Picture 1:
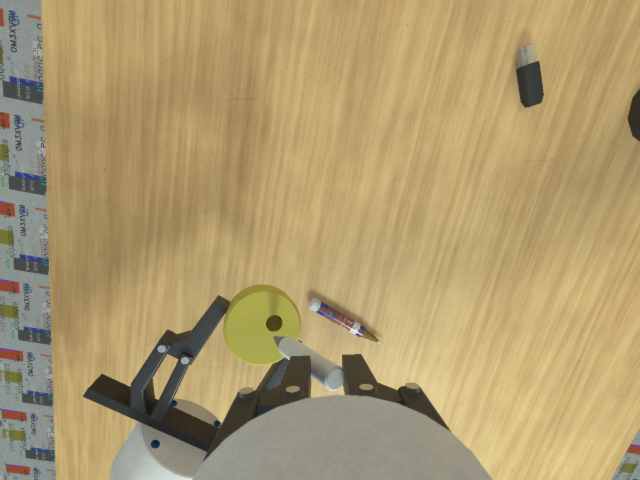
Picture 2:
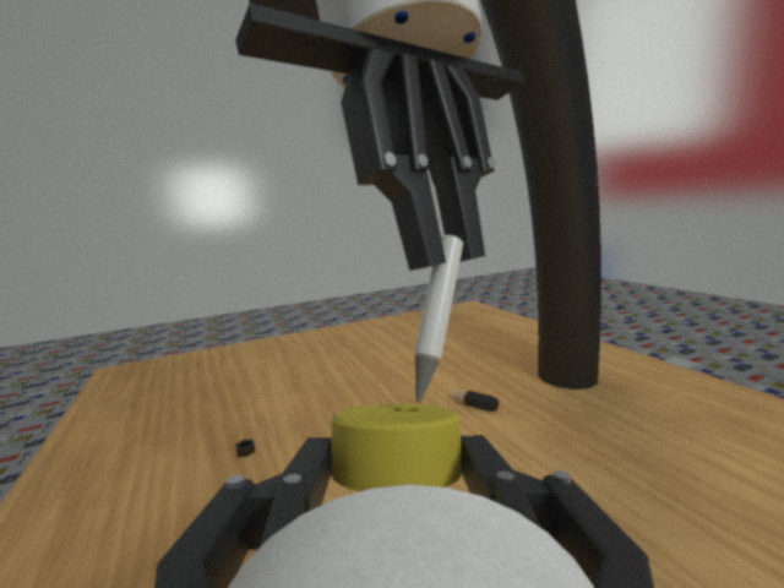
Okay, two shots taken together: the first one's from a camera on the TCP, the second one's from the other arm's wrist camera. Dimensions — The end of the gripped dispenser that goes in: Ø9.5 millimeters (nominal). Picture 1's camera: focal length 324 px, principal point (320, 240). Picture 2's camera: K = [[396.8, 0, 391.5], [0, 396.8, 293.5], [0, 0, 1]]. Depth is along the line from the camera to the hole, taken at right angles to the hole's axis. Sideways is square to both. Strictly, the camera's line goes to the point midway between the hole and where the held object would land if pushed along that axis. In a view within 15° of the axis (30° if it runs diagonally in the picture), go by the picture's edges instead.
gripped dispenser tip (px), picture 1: (275, 337)
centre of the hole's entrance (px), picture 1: (274, 323)
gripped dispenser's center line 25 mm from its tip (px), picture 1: (293, 350)
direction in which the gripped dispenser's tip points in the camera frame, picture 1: [-0.50, 0.00, 0.86]
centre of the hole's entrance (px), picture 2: (406, 409)
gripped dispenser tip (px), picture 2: (418, 402)
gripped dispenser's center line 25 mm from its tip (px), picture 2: (431, 336)
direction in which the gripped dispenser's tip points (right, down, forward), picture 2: [-0.22, 0.94, -0.28]
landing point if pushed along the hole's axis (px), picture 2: (418, 412)
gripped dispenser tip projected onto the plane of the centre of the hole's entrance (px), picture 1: (274, 335)

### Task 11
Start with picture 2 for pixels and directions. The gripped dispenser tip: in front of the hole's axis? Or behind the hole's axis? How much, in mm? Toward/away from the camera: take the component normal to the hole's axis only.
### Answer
in front, 6.2 mm

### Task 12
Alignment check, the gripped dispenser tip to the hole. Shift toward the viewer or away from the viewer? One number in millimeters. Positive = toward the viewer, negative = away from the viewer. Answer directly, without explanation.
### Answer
-6.2

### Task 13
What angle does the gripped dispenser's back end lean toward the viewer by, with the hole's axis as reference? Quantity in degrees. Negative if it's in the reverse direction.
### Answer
-10

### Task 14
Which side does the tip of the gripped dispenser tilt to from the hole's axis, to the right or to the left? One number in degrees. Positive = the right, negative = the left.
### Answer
-13

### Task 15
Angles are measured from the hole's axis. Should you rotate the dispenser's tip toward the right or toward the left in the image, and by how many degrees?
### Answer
Toward the right, 13°

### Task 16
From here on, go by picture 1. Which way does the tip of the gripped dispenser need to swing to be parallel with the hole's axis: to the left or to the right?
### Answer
right

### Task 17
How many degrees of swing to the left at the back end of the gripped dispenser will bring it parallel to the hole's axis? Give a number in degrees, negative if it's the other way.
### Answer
15
